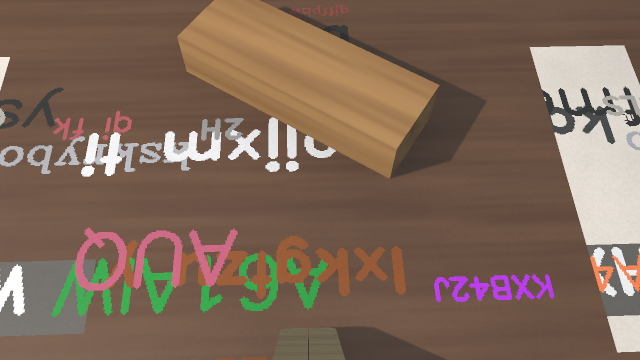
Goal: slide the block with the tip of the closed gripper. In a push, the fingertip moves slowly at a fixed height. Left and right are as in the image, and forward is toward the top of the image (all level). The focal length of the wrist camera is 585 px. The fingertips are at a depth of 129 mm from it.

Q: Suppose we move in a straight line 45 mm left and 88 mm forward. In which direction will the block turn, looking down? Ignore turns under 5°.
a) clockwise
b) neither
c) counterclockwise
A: b

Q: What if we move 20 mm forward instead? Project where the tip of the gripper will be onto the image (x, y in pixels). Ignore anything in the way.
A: (309, 254)
